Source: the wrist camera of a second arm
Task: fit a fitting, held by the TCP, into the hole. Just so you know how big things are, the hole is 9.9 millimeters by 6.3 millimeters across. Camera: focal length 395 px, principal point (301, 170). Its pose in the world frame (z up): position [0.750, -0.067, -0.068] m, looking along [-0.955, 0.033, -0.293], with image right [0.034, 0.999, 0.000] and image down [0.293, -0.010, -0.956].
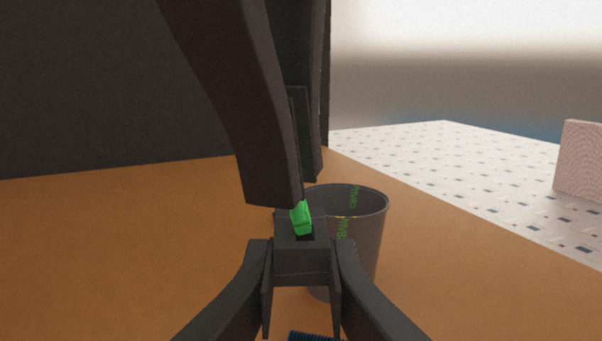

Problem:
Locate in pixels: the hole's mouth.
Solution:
(304, 232)

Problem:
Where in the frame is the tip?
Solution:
(304, 228)

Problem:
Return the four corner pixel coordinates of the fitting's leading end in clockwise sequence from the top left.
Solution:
(298, 224), (310, 221), (311, 232), (298, 235)

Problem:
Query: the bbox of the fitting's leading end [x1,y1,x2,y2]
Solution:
[298, 221, 311, 235]

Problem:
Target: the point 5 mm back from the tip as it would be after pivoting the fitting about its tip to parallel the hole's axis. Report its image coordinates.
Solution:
(304, 216)

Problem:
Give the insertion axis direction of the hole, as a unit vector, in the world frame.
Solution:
[-0.12, 0.00, -0.99]

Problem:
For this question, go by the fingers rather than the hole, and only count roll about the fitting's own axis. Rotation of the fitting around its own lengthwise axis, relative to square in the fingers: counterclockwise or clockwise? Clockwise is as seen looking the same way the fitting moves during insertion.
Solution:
counterclockwise

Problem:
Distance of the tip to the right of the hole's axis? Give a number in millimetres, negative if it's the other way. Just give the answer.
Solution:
-0.1

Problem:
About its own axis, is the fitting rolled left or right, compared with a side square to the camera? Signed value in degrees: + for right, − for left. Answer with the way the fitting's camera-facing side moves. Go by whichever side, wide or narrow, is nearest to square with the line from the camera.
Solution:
-7

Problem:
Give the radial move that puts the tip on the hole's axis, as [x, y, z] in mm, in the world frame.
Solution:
[0.0, 0.1, 0.0]

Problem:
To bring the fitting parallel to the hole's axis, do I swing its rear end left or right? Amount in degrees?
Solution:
right, 15°

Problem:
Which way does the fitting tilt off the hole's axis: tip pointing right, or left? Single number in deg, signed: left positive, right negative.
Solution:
-15

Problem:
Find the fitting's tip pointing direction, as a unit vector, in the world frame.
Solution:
[-0.11, 0.27, -0.96]

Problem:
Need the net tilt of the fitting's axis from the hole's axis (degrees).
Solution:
15°
